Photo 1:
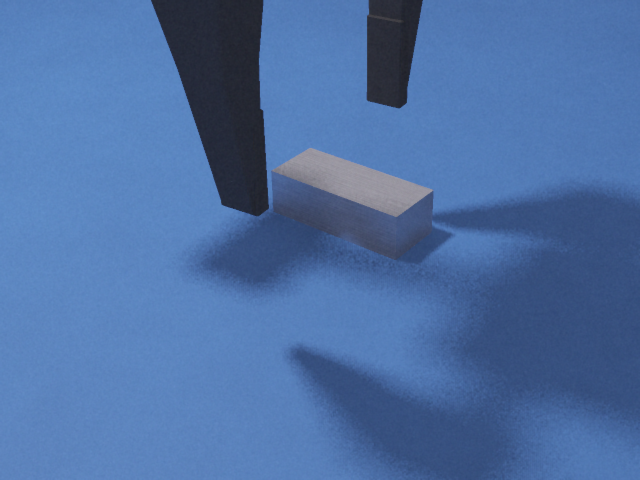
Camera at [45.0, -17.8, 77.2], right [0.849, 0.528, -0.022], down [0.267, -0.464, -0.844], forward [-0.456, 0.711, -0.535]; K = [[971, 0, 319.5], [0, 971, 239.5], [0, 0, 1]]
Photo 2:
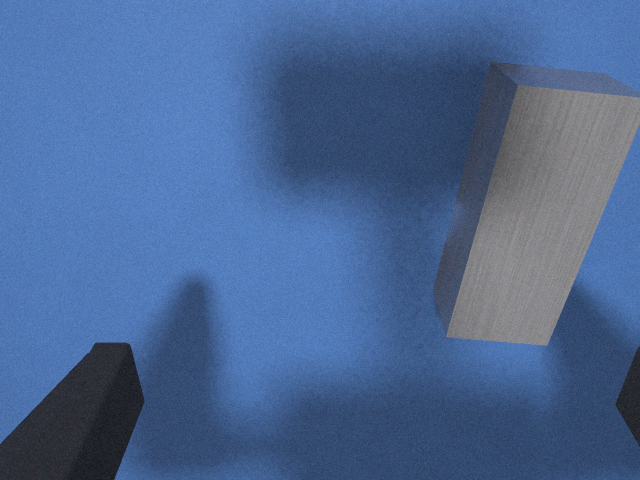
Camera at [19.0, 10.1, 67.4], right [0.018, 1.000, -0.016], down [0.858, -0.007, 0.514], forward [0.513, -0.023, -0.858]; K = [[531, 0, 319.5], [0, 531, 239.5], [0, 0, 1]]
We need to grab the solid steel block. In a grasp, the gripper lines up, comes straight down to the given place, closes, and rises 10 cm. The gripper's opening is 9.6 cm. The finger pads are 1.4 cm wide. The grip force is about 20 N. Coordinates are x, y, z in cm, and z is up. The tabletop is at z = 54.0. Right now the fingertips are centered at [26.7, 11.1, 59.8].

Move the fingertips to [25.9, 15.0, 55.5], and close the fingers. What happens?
It's held firmly, and lifts cleanly.
